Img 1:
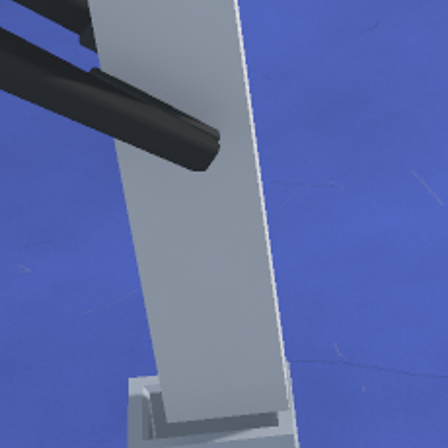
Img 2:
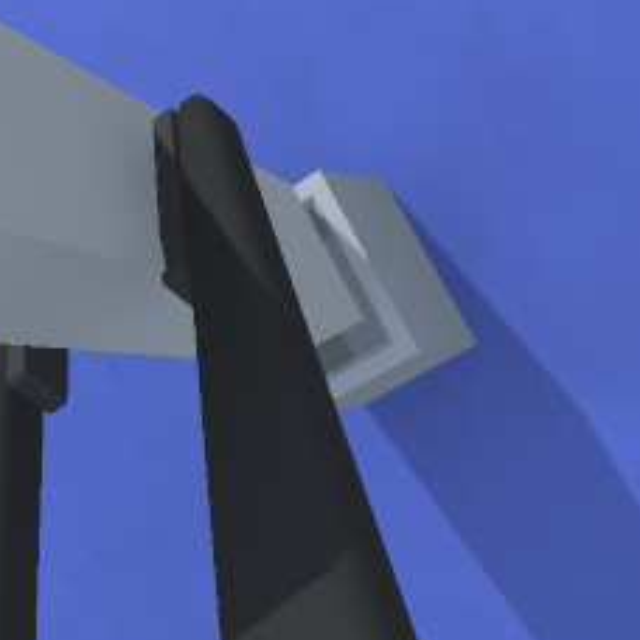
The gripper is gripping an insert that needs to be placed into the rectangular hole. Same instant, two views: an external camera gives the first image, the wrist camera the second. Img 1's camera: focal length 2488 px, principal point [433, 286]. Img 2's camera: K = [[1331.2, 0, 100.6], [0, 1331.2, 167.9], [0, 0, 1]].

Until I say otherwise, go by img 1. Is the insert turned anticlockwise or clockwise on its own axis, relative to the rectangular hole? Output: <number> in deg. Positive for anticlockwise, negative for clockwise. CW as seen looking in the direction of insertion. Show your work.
Across its leading end, its midline runs from [166, 395] to [286, 382]
Matched to the rectangular hole, that would run from [166, 395] to [286, 382]
So it's rolled about 0°
=> 0
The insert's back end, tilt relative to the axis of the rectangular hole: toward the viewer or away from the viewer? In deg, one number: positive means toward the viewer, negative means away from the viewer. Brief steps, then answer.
If it were straight, the insert would be seen about 53° from end-on
It's seen about 43° from end-on
Its back end leans 53 - 43 = 10° toward the viewer, so its leading end points away from the viewer
=> 10
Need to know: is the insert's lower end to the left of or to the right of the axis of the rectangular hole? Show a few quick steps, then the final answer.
Leading end at [226, 388], rectangular hole at [209, 405]
Gap along the axis ≈ 3.1 mm
Pushed straight in, it lands at [228, 403]
Its miss has a component of 19.1 px to the right
Scale that way ≈ 5.88 px/mm
Offset = 19.1 / 5.88 = 3.2 mm
=> Right
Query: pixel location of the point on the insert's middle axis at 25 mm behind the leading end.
[210, 285]
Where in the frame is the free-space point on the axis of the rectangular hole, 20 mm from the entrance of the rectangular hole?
[195, 311]
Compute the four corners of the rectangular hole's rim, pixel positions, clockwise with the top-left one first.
[148, 388], [269, 375], [272, 423], [148, 436]
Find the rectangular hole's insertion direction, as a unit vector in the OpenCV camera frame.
[0.06, 0.81, 0.58]
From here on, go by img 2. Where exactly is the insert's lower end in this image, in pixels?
[286, 274]
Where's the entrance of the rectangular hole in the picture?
[306, 295]
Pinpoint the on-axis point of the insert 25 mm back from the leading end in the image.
[232, 257]
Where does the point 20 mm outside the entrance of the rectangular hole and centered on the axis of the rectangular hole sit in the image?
[245, 296]
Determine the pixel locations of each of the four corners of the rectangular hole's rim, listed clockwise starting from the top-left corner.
[234, 252], [310, 204], [384, 340], [303, 386]
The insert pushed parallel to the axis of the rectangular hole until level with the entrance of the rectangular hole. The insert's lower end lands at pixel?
[295, 274]
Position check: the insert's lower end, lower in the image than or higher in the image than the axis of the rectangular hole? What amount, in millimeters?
2.9 mm higher
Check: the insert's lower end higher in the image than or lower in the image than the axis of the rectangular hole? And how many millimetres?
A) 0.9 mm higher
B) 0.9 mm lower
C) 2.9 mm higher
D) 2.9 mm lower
C
